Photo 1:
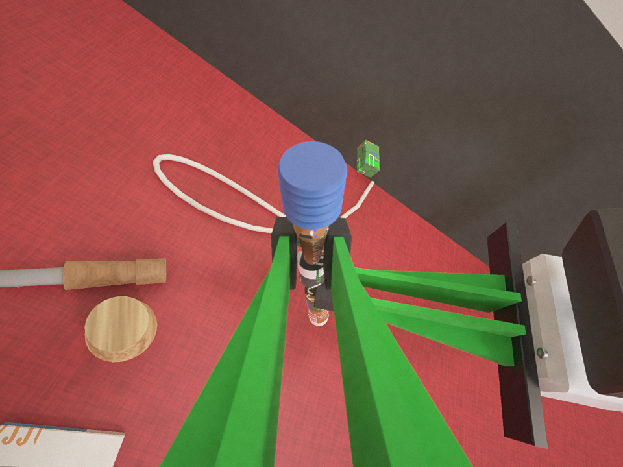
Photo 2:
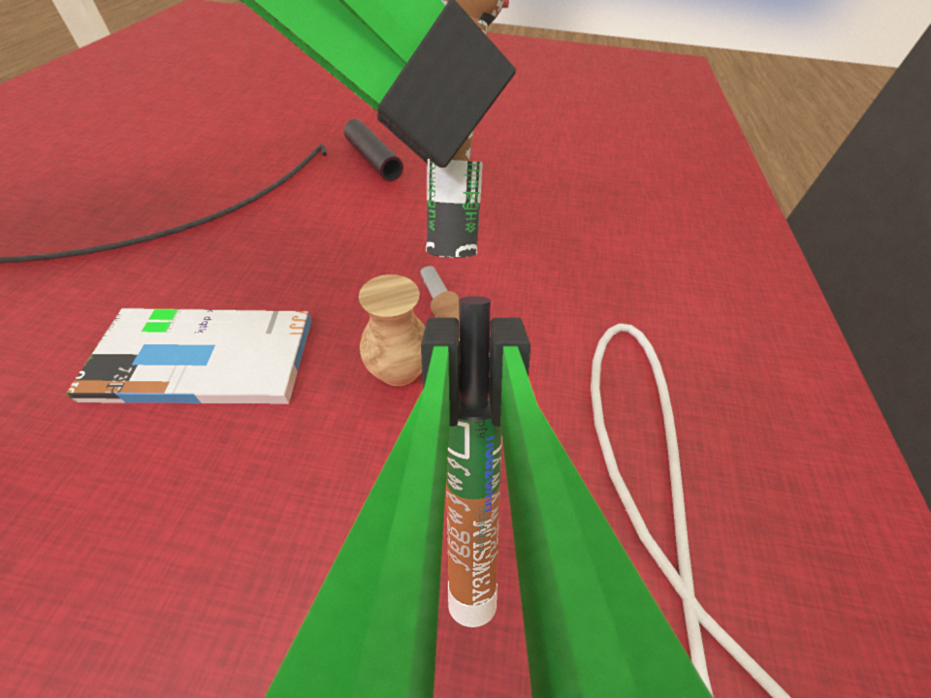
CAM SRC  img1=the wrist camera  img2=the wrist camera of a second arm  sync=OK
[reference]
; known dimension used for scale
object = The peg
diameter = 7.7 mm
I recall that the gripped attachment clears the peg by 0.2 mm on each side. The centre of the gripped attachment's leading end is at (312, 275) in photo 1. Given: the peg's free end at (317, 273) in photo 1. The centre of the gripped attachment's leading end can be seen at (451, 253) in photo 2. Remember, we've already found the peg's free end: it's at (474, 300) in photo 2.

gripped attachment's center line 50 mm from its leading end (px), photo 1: (312, 214)
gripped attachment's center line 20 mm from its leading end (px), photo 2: (455, 159)
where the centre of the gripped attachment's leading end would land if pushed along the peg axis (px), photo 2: (452, 298)
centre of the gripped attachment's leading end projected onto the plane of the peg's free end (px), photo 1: (312, 283)

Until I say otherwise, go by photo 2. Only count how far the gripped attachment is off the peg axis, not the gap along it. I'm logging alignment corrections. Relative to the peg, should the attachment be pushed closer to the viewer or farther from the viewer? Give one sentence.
It should be pushed closer to the viewer.

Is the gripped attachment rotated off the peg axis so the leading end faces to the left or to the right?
left

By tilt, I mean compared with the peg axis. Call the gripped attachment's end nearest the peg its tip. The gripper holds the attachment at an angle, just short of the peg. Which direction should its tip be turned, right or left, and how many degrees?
Right, 3 degrees
